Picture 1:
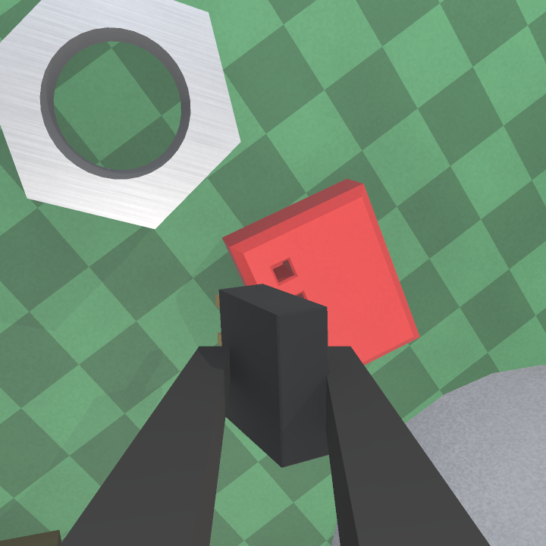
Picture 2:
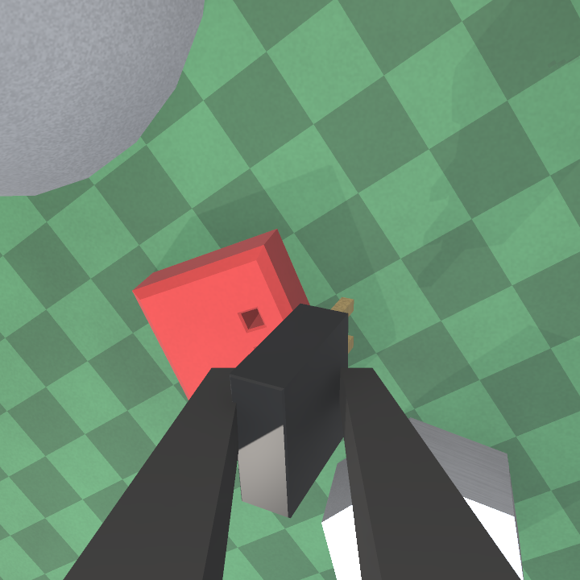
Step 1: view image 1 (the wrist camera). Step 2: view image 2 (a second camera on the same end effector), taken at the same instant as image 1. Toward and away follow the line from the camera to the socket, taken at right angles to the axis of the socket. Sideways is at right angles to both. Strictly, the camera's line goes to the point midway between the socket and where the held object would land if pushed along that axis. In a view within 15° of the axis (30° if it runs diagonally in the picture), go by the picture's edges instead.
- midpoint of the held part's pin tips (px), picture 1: (223, 337)
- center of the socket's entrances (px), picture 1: (298, 304)
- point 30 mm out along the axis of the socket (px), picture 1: (344, 356)
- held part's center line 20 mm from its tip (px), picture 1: (265, 363)
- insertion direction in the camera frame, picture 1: [-0.22, -0.25, 0.94]
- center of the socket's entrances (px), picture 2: (267, 354)
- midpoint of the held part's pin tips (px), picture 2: (347, 340)
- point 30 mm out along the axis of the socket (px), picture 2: (220, 440)
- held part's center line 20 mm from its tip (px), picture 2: (302, 397)
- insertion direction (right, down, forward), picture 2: [0.22, -0.39, 0.89]
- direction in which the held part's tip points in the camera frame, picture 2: [0.45, -0.43, 0.78]
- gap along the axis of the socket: 1.2 mm
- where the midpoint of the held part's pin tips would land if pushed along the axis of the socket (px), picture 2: (348, 337)
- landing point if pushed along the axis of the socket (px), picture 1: (222, 335)

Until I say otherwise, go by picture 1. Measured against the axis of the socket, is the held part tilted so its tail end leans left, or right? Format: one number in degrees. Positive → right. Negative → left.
14

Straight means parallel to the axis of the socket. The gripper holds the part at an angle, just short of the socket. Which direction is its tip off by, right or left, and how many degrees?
Left, 14 degrees

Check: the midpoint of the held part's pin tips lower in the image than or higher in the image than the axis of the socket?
lower

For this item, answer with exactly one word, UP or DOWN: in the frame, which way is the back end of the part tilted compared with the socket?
UP

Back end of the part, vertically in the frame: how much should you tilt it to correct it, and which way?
5°, down

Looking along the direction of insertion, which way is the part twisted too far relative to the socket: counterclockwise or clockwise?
clockwise

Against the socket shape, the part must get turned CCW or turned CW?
CCW

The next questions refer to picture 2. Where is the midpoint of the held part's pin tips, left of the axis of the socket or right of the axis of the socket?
right

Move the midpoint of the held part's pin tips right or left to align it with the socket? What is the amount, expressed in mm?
13.3 mm left
